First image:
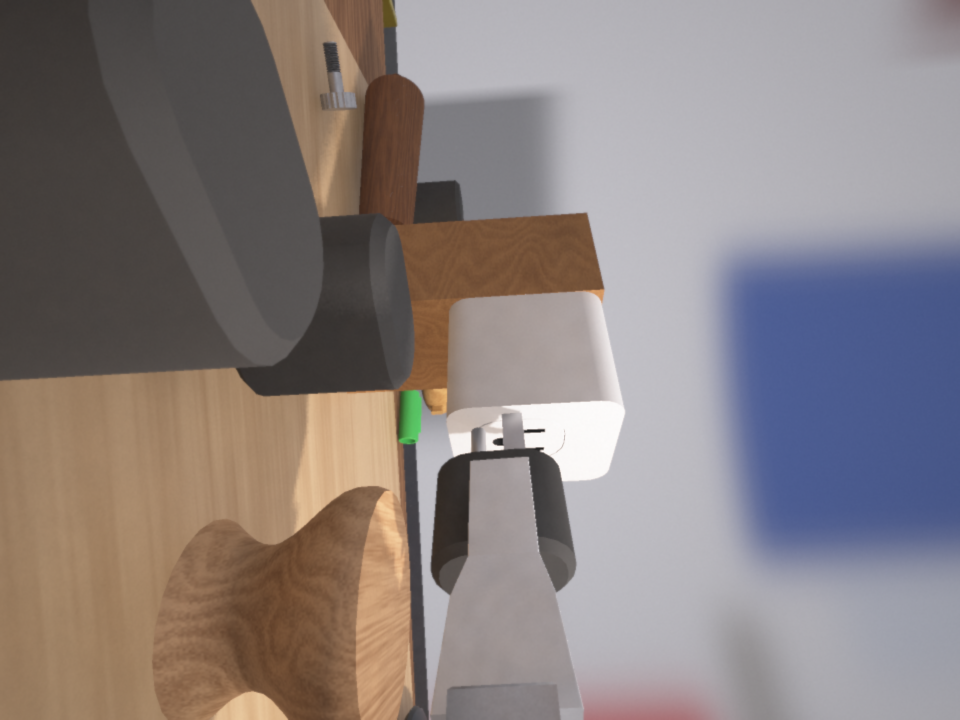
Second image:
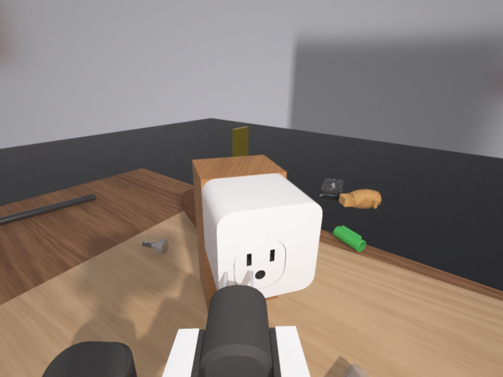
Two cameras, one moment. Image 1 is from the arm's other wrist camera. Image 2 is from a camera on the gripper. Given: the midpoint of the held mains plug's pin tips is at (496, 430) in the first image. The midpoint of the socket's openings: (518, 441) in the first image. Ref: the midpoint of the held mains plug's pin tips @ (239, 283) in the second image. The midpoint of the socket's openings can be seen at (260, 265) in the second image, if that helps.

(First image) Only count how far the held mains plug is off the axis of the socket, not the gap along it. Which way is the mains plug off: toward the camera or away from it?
Toward the camera, 12.2 mm.

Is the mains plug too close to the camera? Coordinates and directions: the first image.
Yes.

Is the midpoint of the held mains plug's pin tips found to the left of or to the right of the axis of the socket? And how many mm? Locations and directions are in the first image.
Left, 6.8 mm

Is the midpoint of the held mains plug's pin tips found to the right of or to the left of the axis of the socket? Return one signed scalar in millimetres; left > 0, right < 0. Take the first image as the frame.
6.8

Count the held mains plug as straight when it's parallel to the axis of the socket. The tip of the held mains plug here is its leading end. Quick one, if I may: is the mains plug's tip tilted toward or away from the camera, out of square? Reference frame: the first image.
Away

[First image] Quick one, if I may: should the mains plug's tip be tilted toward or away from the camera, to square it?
Toward
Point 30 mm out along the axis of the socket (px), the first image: (524, 528)
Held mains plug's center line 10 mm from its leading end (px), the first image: (497, 453)
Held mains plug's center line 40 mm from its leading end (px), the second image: (237, 357)
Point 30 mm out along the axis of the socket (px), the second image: (284, 308)
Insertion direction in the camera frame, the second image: [-0.31, -0.37, 0.88]
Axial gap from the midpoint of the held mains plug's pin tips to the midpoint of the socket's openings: 2.4 mm
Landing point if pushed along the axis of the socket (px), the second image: (238, 280)
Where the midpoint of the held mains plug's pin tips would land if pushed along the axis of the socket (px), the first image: (496, 423)

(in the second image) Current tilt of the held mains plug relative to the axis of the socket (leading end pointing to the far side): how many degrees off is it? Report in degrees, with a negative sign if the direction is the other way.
6.6

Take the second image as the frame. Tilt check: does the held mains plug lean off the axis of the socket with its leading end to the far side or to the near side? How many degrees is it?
Far side, 6.6°
